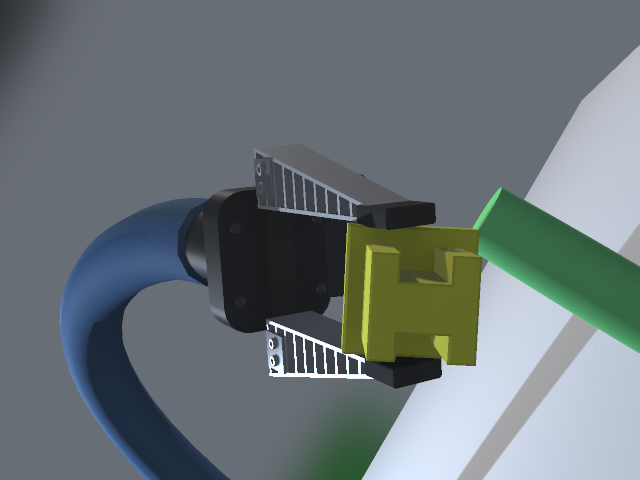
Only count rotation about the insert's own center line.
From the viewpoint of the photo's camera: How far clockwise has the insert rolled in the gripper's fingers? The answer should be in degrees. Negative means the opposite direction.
6

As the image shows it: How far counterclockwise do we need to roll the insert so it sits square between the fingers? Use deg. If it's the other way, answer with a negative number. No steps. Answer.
6

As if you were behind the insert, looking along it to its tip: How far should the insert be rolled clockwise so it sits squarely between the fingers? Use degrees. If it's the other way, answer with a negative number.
6
